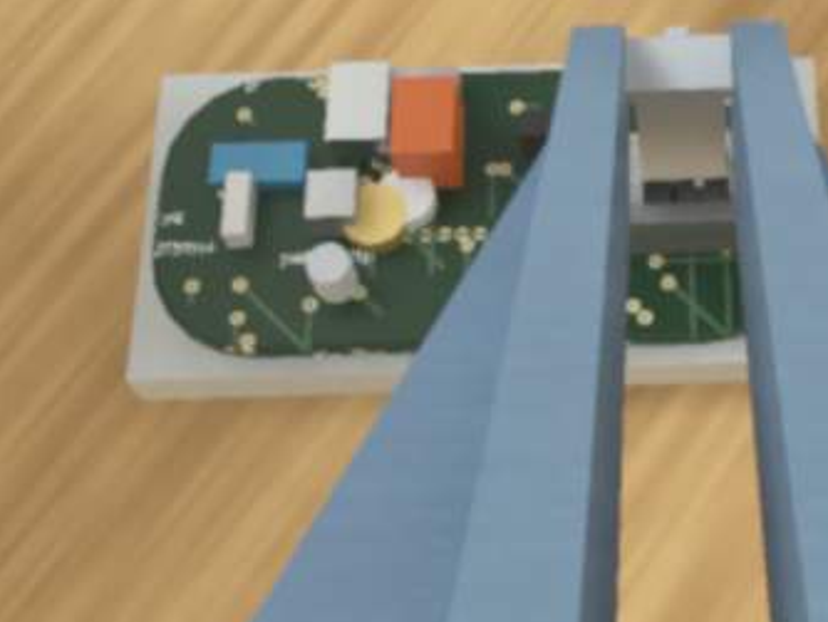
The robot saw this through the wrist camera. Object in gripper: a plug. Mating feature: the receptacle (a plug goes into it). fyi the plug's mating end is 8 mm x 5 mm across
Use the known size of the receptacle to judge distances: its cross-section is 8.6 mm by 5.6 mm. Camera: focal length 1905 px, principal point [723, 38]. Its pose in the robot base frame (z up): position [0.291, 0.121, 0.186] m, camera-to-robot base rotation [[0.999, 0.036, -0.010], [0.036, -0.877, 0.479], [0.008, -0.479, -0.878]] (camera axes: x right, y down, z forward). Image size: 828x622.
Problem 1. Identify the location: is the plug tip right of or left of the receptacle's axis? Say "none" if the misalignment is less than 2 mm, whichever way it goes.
none

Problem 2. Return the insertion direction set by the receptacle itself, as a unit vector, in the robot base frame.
[0.00, 0.00, -1.00]

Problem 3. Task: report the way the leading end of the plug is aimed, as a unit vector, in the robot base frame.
[0.02, -0.06, -1.00]

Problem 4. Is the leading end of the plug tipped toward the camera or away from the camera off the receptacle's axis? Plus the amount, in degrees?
3.5° toward

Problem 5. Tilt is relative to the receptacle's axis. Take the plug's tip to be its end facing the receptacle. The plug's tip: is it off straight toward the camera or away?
Toward, by 3.5°.

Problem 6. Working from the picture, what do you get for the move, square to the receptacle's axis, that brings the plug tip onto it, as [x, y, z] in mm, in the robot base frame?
[0.1, -0.1, 0.0]

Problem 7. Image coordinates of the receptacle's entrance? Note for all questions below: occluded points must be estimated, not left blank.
[686, 176]

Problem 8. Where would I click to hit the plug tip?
[684, 157]

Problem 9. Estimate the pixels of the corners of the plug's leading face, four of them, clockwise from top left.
[642, 135], [725, 132], [727, 178], [642, 181]

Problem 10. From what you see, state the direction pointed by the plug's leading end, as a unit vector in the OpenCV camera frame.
[0.01, 0.53, 0.85]

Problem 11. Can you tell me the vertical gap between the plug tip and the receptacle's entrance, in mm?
4.4

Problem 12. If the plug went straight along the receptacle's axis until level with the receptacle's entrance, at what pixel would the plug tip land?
[684, 176]

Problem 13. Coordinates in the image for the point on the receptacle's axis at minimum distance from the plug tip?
[685, 157]
